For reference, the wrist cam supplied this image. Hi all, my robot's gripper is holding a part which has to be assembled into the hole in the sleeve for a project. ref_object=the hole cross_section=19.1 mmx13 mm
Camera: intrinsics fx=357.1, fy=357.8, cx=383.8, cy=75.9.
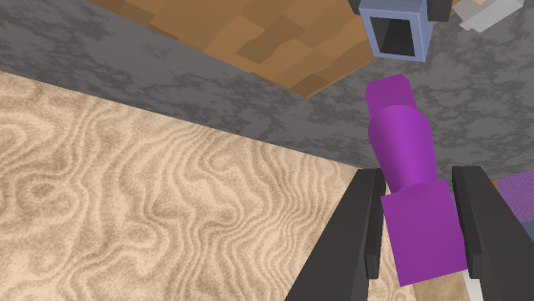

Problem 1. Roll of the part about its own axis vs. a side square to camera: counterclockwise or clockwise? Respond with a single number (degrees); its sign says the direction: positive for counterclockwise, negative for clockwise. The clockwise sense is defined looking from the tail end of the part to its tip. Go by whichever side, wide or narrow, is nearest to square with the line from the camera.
2
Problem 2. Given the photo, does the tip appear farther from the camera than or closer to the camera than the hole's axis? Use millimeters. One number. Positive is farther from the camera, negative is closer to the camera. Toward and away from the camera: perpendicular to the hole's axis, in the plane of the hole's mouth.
-1
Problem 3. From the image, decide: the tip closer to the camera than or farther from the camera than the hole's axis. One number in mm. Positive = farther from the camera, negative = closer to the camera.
-1
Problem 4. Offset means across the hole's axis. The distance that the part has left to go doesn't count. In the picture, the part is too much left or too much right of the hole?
Too much right
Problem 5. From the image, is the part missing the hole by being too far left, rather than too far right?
No
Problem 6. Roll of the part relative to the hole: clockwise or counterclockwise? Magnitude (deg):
0 deg
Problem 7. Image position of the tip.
[388, 88]
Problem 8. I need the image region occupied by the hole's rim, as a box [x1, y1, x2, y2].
[369, 16, 415, 56]
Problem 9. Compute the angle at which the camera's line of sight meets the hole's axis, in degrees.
54
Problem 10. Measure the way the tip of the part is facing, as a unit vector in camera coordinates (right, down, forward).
[-0.22, -0.85, 0.48]
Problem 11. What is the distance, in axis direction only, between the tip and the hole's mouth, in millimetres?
19
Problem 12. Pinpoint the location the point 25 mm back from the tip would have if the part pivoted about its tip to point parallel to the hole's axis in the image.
[366, 168]
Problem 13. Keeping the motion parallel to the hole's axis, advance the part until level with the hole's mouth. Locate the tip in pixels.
[402, 39]
